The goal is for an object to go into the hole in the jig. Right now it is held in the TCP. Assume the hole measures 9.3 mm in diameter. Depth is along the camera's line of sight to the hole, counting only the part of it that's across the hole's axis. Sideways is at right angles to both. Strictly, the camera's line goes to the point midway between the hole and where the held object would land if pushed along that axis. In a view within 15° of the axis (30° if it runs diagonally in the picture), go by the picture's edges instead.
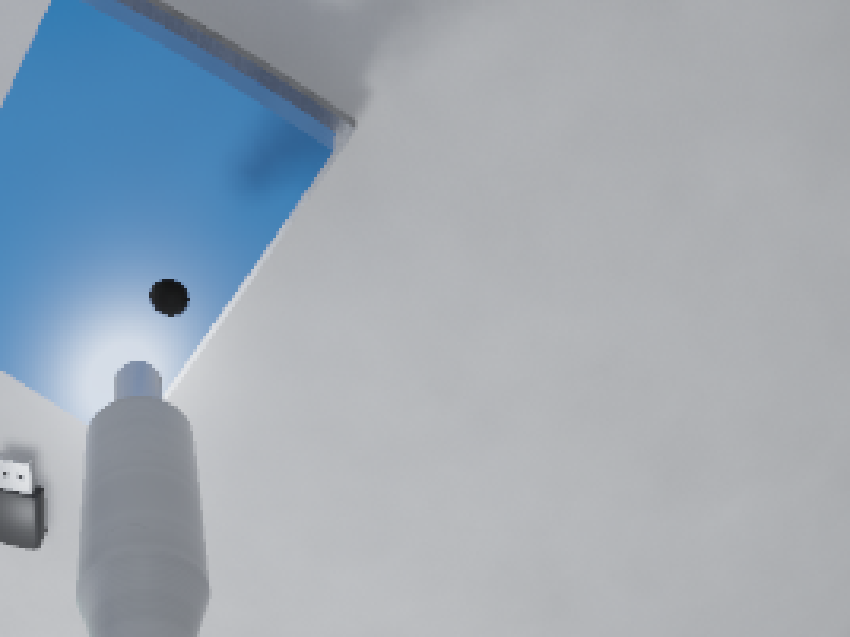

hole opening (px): (169, 297)
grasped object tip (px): (137, 378)
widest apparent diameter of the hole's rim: 41 px
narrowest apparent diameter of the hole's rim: 36 px
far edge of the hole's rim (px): (160, 313)
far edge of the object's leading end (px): (129, 393)
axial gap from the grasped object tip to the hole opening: 41.2 mm
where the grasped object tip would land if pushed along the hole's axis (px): (183, 291)
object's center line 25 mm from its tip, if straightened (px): (96, 454)
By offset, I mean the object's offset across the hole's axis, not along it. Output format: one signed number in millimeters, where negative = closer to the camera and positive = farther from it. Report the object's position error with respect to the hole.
-3.1
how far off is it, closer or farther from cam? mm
closer, 3.1 mm
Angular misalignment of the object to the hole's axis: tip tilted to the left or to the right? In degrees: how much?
16 degrees left
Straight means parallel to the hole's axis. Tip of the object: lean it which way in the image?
Right
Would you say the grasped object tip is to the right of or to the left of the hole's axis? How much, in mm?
2.2 mm right
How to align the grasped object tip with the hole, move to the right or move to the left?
left
